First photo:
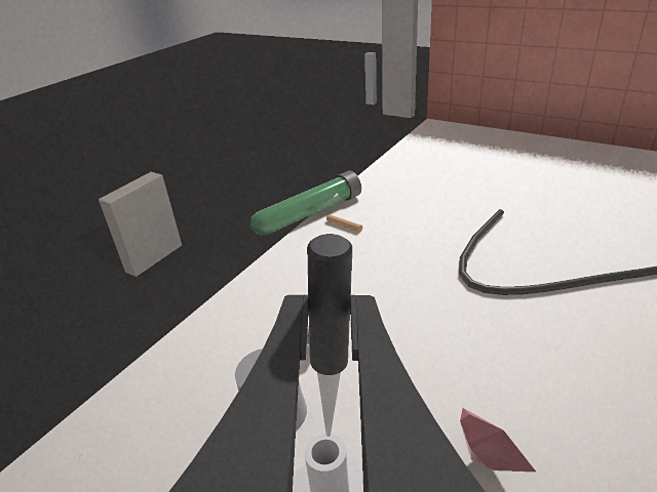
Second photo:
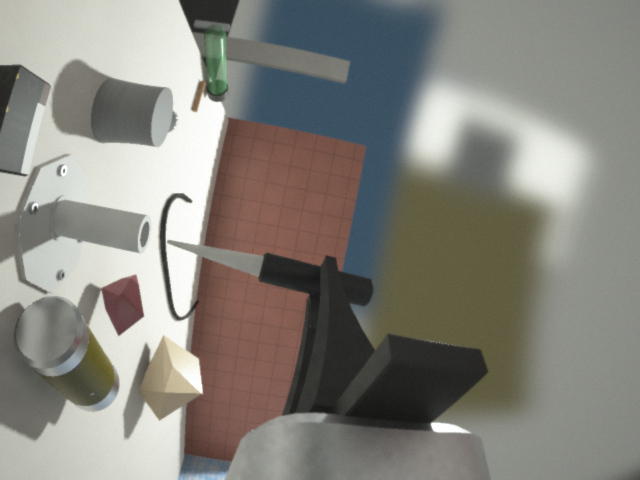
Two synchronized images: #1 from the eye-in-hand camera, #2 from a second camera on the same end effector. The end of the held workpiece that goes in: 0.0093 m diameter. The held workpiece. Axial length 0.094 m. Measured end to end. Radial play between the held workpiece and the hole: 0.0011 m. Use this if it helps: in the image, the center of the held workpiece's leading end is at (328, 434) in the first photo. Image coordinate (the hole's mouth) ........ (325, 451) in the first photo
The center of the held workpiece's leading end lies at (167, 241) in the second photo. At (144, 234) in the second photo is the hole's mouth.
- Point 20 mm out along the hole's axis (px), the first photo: (321, 421)
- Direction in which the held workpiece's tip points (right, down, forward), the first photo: [0.00, 0.81, 0.59]
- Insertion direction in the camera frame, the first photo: [0.07, 0.82, 0.56]
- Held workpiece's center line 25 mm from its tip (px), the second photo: (221, 256)
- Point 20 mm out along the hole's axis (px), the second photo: (187, 242)
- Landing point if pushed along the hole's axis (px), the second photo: (145, 237)
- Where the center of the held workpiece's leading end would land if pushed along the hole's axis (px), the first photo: (330, 450)

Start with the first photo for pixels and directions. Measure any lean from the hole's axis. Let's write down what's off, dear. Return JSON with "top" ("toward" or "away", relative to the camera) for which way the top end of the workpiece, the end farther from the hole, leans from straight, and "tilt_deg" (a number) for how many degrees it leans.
{"top": "toward", "tilt_deg": 2}

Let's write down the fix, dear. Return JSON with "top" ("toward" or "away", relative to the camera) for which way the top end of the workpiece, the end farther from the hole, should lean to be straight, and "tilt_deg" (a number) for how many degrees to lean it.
{"top": "away", "tilt_deg": 2}

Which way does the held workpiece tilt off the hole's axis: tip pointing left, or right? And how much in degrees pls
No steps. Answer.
4° left

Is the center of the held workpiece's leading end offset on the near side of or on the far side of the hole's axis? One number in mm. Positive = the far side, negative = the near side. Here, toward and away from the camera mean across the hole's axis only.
0.4

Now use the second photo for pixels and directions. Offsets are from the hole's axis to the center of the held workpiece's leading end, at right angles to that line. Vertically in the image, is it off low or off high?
Low

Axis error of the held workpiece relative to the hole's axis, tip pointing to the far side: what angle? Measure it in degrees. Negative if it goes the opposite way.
-1

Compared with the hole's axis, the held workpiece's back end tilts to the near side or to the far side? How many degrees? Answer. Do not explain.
1° to the far side
